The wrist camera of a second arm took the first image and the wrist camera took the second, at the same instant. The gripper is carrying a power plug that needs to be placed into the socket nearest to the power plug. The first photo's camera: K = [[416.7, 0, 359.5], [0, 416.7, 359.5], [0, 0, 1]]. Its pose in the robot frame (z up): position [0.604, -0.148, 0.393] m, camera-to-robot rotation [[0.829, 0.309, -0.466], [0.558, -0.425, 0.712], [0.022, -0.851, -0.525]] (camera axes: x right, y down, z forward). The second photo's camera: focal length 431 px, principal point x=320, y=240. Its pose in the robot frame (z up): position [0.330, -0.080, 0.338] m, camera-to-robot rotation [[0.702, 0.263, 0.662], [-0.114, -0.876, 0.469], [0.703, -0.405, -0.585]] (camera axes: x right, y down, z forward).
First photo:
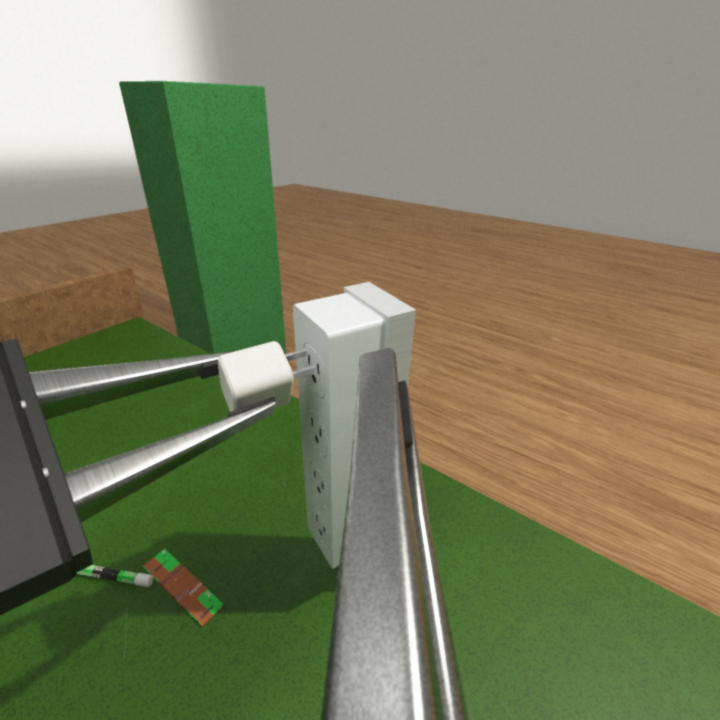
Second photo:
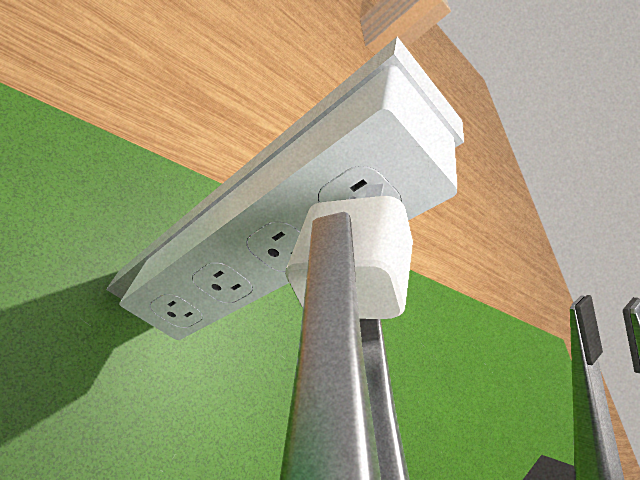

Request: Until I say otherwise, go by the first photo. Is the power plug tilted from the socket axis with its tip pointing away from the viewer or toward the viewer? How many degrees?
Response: toward, 3 degrees
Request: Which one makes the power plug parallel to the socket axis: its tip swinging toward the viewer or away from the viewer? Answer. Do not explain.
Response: away
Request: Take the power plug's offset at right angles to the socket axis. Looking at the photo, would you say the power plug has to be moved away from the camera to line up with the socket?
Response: Yes
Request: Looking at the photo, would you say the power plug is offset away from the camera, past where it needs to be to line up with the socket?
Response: No
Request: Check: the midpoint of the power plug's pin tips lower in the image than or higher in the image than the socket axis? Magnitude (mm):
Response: higher, 4.3 mm
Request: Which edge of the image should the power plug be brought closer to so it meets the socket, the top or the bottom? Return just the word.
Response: bottom
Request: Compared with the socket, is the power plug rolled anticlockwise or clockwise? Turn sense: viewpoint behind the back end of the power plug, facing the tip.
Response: clockwise
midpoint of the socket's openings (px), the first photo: x=313, y=371
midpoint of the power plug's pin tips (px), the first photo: x=309, y=365
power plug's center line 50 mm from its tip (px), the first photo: x=229, y=389
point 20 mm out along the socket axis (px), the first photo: x=284, y=380
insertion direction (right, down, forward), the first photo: [0.85, -0.26, 0.46]
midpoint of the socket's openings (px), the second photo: x=359, y=200
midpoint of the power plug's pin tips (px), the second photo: x=367, y=198
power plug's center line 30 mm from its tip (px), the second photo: x=355, y=249
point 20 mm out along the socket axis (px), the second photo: x=352, y=232
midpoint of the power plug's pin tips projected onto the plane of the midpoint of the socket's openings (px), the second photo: x=368, y=195
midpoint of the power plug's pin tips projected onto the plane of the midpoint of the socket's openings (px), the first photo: x=313, y=363
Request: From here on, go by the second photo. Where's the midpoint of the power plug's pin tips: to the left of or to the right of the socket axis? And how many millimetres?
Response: right, 3.3 mm
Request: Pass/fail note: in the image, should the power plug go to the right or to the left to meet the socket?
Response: To the left
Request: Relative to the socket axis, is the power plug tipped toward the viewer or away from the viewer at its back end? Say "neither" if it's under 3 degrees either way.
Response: neither
